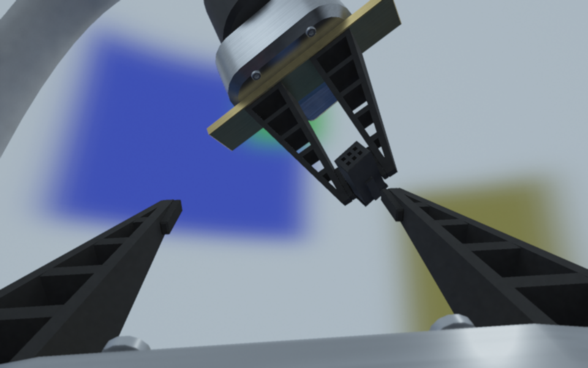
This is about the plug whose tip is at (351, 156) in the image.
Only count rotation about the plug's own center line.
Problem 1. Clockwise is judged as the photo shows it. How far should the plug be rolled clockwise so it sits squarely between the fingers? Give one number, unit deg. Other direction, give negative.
14.6
